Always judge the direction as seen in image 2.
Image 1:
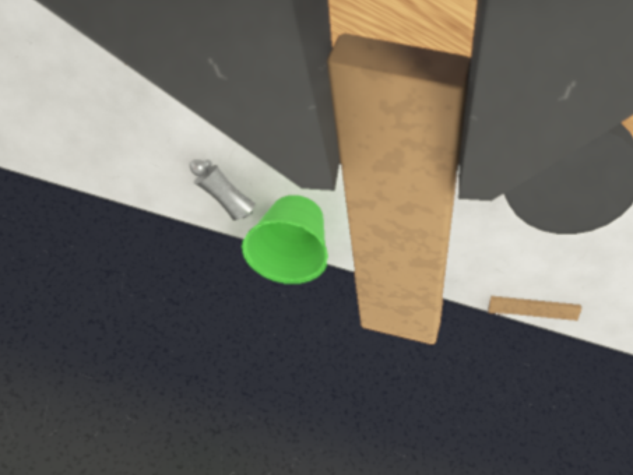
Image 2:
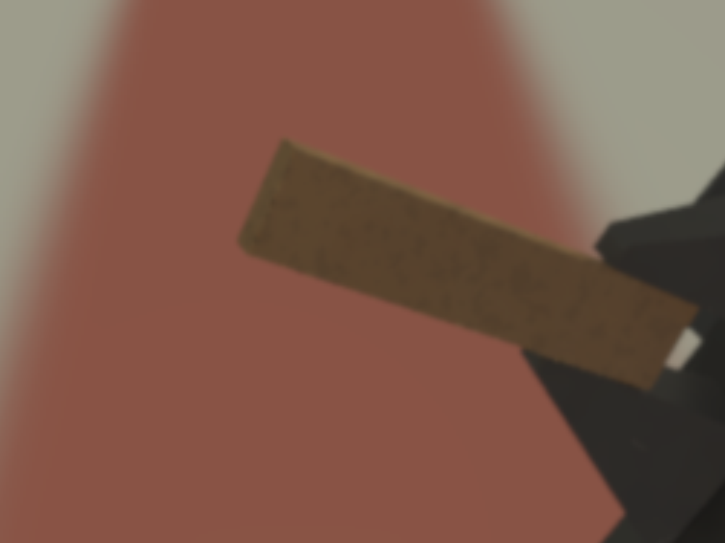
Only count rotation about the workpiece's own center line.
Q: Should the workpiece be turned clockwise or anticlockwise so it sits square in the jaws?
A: Clockwise
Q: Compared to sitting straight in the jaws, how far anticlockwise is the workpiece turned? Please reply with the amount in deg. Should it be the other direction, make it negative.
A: 10.0
